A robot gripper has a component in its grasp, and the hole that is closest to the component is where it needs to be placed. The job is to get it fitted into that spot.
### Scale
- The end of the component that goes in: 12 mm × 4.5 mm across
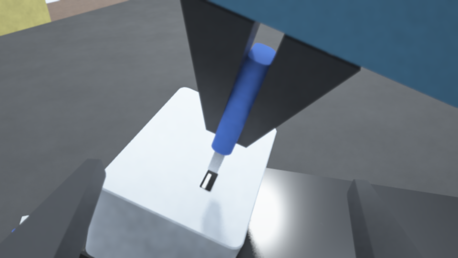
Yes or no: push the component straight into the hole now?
Yes. It's lined up and straight, so push it straight in.
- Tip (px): (216,163)
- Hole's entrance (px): (209,180)
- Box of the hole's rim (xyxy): [198, 169, 218, 192]
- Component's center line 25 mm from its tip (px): (235,116)
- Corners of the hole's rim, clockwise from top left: (208,169), (218,174), (210,192), (198,186)
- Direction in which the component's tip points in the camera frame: [-0.32, 0.77, 0.56]
